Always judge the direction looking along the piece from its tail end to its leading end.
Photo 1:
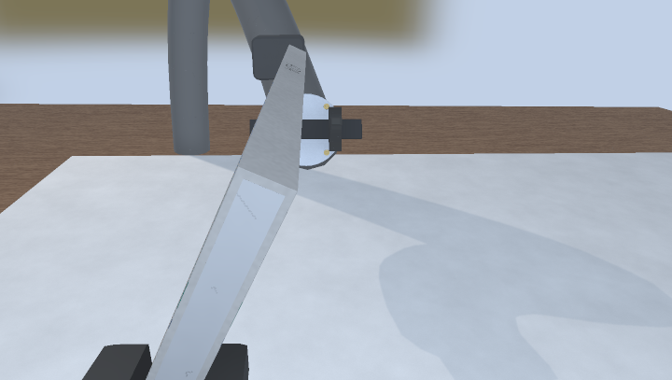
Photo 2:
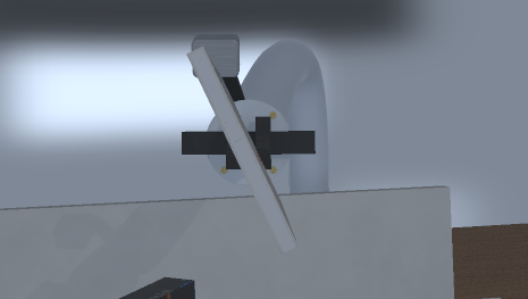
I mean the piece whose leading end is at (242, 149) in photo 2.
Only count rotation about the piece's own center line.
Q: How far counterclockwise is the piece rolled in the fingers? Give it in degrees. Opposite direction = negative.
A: -25
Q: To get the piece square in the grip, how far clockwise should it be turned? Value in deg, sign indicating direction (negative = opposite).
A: -25
